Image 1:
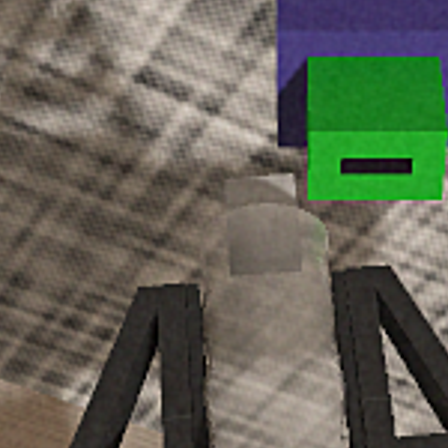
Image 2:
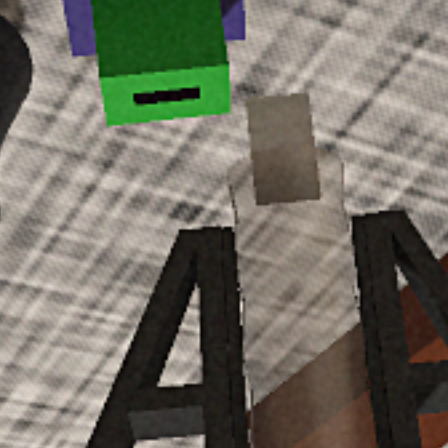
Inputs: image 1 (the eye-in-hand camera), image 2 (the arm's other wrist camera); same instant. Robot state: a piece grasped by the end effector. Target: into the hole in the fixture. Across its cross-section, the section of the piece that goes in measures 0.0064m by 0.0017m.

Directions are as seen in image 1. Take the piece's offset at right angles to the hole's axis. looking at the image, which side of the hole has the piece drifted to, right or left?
left

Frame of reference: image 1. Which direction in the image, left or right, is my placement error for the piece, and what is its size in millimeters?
Left, 10.9 mm

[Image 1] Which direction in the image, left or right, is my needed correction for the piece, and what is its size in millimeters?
Right, 10.9 mm

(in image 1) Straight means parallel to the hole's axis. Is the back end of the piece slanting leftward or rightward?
It slants rightward.

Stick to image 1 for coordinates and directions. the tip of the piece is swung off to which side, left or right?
left

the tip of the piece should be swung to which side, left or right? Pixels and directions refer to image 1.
right
